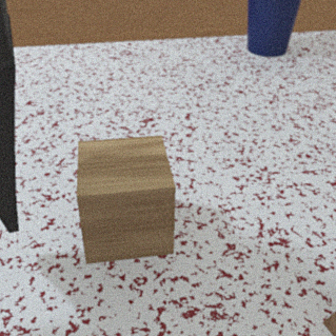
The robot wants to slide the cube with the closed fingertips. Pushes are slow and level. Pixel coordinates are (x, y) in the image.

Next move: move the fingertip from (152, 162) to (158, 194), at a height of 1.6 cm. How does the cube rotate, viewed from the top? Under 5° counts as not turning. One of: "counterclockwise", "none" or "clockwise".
clockwise
